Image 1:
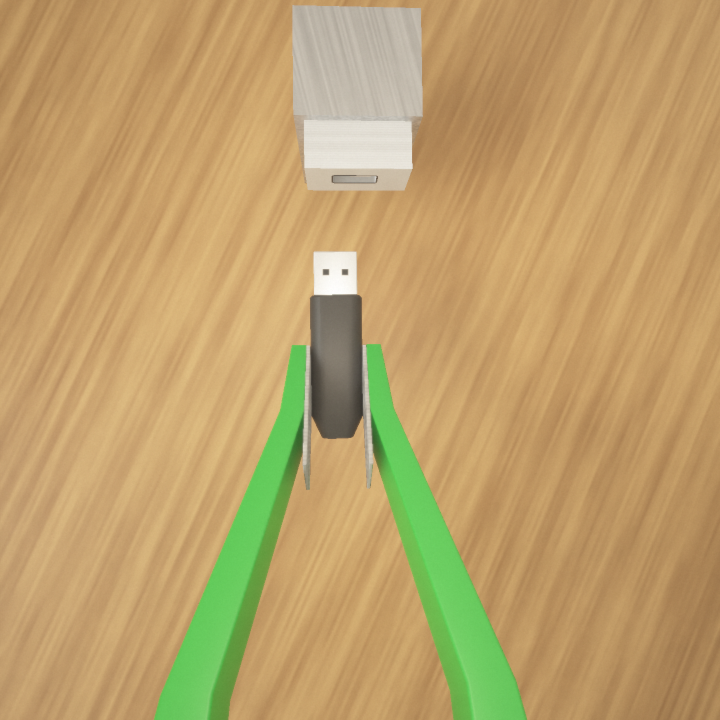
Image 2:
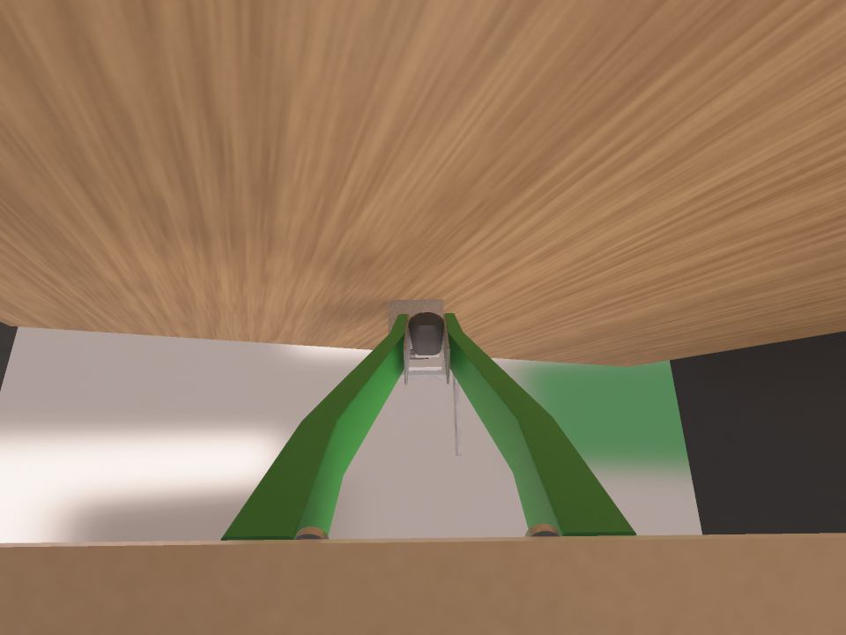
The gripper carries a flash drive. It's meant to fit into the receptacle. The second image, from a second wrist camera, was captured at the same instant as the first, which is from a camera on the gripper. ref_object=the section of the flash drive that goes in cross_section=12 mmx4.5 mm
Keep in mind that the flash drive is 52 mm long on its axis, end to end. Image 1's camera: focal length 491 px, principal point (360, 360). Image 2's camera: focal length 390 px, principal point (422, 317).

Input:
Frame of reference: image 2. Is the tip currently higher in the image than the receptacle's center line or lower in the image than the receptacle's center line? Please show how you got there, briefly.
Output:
Tip at (427, 353), receptacle at (417, 354)
Gap along the axis ≈ 22.3 mm
Pushed straight in, it lands at (427, 360)
Its miss has a component of 6.3 px down in the image
Scale that way ≈ 1.73 px/mm
Offset = 6.3 / 1.73 = 3.6 mm
Answer: Lower
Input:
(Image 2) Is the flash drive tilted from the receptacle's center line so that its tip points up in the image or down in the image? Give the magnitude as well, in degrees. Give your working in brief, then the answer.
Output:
Tip at (427, 353)
50 mm back along its center line: (426, 320)
If it were straight, that would be at (426, 330)
The difference has a component of 9.5 px up in the image
At about 2.45 px/mm, that's 9.5 / 2.45 = 3.9 mm
Its rear end leans asin(3.9 / 50) = 4° that way, so its tip points down in the image
Answer: Down, 4 degrees
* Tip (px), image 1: (335, 252)
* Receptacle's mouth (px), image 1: (354, 179)
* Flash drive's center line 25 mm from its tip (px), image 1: (336, 342)
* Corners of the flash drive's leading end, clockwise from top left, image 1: (313, 251), (356, 251), (356, 253), (314, 254)
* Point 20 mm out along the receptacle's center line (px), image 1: (355, 247)
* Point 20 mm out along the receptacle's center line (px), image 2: (416, 347)
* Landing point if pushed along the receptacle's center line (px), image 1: (334, 173)
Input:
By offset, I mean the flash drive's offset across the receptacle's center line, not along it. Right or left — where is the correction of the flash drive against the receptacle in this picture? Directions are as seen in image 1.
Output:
Right
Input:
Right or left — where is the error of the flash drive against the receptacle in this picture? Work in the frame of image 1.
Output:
Left
